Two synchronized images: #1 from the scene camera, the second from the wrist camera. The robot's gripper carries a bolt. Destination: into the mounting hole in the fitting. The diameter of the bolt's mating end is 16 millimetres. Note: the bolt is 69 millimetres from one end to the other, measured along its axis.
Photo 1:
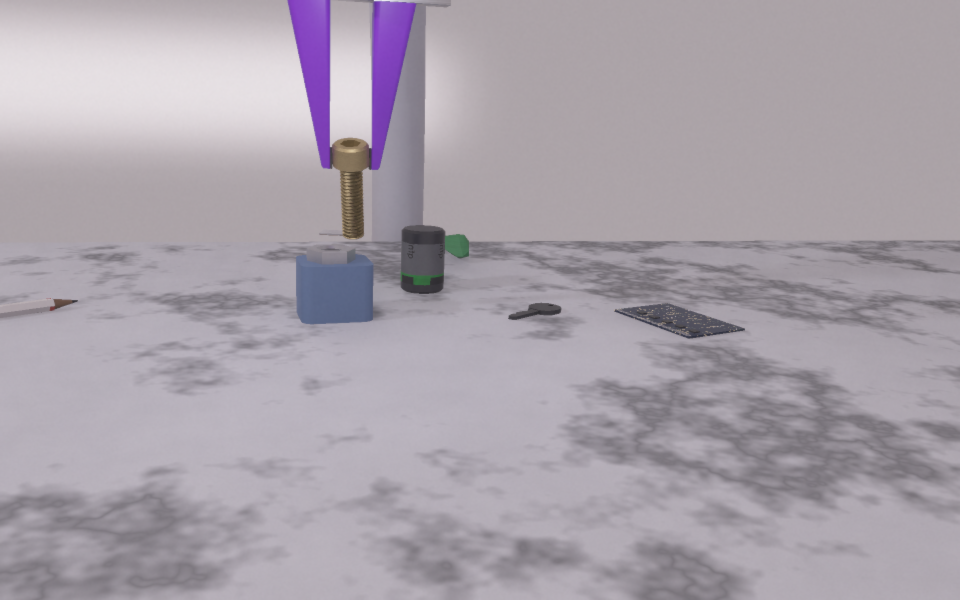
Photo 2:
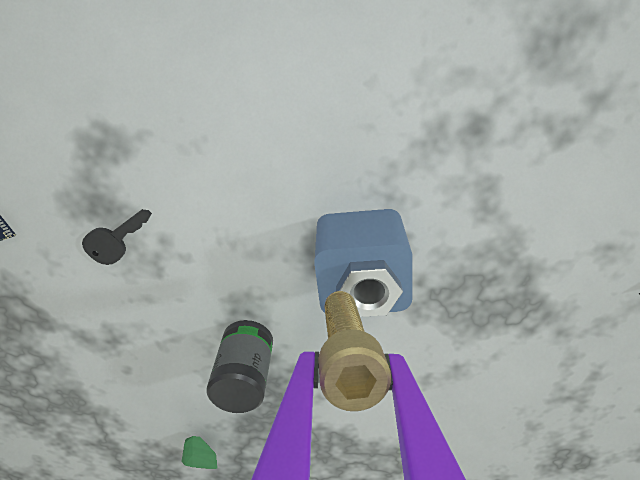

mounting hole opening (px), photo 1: (331, 247)

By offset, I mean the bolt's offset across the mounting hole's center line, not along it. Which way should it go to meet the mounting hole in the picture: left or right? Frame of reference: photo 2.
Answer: Right

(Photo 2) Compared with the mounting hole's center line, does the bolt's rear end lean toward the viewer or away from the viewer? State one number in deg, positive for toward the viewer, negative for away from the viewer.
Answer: 16.7

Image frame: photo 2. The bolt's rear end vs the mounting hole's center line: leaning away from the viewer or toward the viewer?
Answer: toward
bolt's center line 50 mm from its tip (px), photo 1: (351, 170)

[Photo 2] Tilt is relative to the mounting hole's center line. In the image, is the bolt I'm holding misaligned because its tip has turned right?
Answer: No

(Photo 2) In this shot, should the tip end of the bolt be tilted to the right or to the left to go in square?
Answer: It should be tilted to the right.
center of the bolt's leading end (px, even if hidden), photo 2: (340, 305)
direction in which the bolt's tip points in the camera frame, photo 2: [-0.03, -0.23, 0.97]
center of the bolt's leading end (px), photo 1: (353, 235)
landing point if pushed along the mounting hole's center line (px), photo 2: (339, 293)
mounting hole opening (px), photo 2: (369, 294)
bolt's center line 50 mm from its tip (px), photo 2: (350, 354)
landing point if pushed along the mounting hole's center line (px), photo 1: (353, 248)
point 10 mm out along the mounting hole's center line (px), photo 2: (371, 306)
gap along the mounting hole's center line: 0.95 cm
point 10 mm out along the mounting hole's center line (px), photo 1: (331, 234)

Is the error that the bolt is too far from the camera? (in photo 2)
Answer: No

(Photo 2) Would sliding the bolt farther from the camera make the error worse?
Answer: No
